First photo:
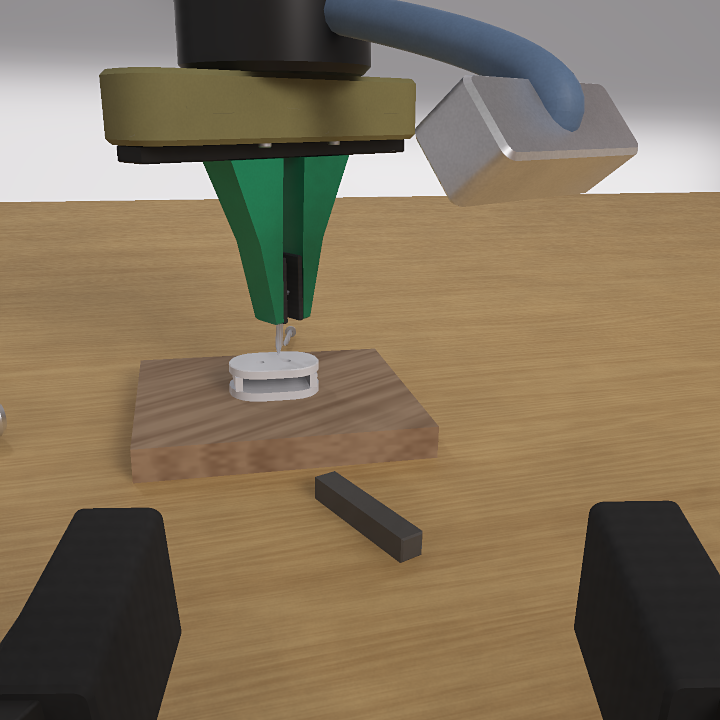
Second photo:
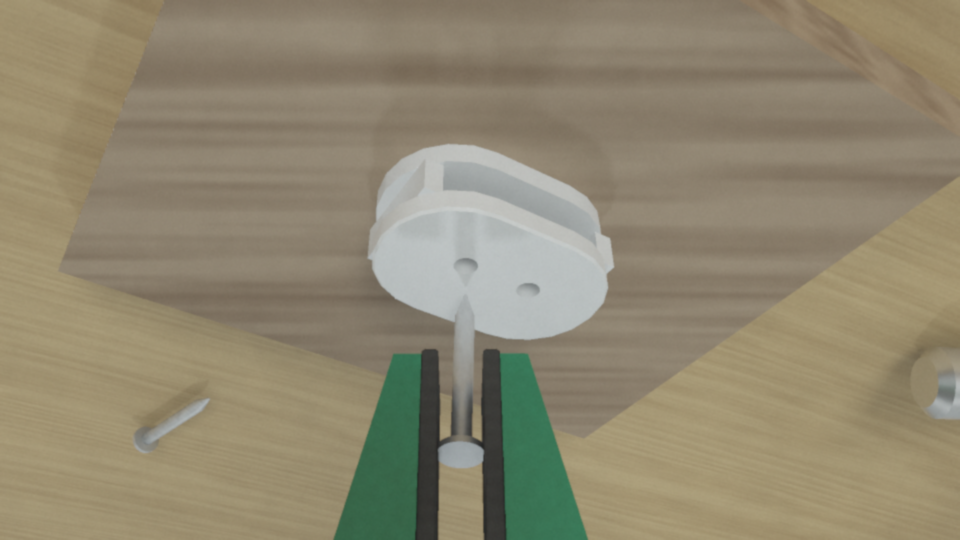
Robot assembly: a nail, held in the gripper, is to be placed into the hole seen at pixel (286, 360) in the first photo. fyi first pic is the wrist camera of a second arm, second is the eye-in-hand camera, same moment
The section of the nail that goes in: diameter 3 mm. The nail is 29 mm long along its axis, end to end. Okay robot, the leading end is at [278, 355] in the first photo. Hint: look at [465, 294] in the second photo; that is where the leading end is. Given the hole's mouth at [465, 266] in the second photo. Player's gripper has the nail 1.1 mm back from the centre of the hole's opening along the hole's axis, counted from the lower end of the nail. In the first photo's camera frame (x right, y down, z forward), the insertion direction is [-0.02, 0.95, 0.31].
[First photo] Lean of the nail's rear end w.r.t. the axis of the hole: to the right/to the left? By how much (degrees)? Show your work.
Leading end at [278, 355]
10 mm back along its center line: [279, 333]
If it were straight, that would be at [278, 332]
The difference has a component of 1.4 px to the right
At about 2.37 px/mm, that's 1.4 / 2.37 = 0.6 mm
Its rear end leans asin(0.6 / 10) = 3° that way, so its leading end points to the left
So: 3° right
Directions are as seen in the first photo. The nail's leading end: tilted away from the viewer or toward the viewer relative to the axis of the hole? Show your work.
If it were straight, the nail would be seen about 72° from end-on
It's seen about 70° from end-on
Its rear end leans 72 - 70 = 2° toward the viewer, so its leading end points away from the viewer
So: Away
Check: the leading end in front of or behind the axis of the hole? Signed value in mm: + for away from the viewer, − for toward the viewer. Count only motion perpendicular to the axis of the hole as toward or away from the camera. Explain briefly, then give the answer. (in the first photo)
The first photo: leading end at [278, 355], hole at [286, 360]
The second photo: leading end at [465, 294], hole at [465, 266]
Let g be the gap along the axis, d the offset away from the first photo's camera, and s the offset to the right in the first photo
s ≈ -3.5 mm
In the first photo it looks 2.4 mm out along the axis: 0.95 g + 0.32 d = 2.4
In the second photo it looks 0.0 mm across the axis (right is positive): -0.62 d - 0.78 s = 0.0
Solving: g = 1.0 mm, d = 4.4 mm
So: 4.4
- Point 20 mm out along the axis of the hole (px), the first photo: [286, 315]
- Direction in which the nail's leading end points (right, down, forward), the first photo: [-0.08, 0.94, 0.34]
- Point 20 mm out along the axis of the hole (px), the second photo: [465, 379]
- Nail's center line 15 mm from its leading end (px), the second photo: [463, 372]
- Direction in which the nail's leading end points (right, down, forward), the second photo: [0.02, -0.72, 0.69]
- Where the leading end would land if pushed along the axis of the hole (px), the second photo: [465, 289]
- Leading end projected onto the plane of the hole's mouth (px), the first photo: [278, 357]
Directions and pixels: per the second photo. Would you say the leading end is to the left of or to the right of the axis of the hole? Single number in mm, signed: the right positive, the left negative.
0.0
